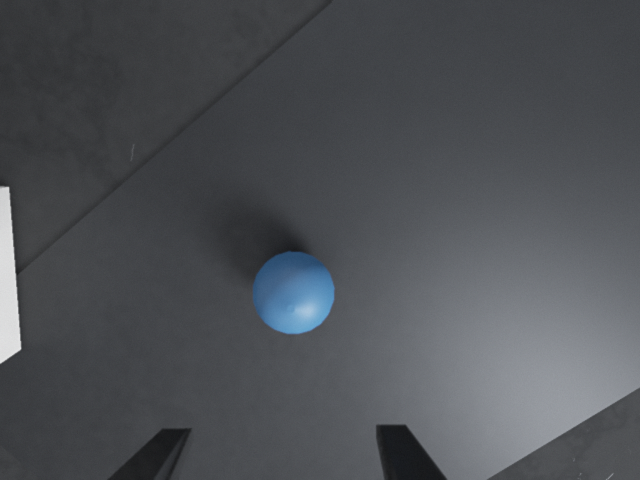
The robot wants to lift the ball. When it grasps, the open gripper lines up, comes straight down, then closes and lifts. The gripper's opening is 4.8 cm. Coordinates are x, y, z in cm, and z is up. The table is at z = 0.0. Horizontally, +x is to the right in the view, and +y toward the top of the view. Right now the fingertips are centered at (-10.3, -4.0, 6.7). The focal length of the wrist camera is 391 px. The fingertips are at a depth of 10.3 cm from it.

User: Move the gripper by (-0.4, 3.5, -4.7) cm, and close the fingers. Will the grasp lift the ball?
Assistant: No.

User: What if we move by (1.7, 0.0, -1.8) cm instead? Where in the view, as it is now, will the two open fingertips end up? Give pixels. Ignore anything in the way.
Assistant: (266, 391) and (422, 388)

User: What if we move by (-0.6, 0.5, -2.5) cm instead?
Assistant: (197, 365) and (346, 362)

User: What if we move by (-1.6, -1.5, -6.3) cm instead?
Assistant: (203, 359) and (315, 357)

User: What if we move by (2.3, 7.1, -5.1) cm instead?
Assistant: (290, 153) and (429, 150)

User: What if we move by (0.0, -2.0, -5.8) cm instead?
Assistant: (240, 373) and (354, 371)
